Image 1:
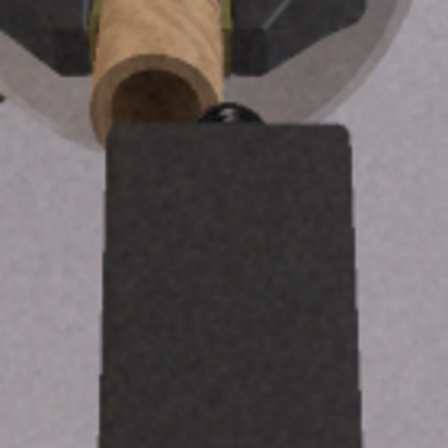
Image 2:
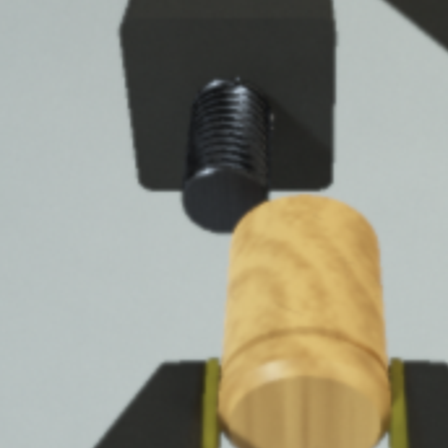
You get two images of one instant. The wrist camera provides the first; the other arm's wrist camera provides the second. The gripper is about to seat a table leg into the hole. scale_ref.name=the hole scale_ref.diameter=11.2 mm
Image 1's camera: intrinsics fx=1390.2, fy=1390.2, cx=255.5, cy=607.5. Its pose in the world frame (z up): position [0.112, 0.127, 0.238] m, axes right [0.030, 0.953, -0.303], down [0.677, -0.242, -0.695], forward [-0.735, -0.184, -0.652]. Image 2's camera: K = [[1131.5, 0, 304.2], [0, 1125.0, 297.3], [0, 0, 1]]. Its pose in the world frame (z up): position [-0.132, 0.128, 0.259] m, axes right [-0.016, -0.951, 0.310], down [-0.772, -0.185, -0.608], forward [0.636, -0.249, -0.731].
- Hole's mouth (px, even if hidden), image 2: (304, 253)
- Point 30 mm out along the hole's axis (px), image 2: (304, 96)
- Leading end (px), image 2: (224, 203)
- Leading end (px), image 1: (228, 139)
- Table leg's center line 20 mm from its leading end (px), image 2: (232, 101)
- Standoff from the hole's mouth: 7.0 mm

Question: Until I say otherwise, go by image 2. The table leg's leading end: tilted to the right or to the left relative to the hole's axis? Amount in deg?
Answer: 0°

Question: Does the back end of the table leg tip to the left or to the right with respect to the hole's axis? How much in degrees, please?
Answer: 0°
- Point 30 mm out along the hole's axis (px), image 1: (146, 266)

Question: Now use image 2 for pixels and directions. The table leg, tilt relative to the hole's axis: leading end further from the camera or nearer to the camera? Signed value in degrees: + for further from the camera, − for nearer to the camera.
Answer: 0
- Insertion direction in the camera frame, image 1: [-0.01, -0.76, 0.65]
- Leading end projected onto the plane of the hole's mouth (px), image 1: (228, 107)
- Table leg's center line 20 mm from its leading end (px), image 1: (229, 239)
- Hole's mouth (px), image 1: (155, 116)
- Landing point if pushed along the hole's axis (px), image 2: (221, 245)
